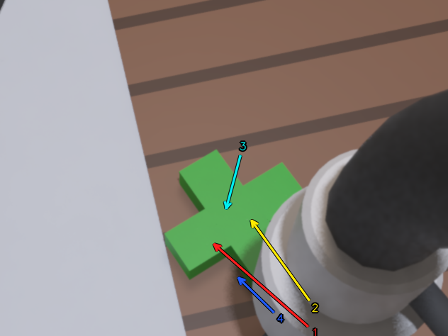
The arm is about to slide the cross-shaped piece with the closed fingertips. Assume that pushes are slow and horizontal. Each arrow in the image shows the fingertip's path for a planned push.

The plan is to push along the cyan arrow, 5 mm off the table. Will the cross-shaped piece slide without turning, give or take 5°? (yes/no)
no
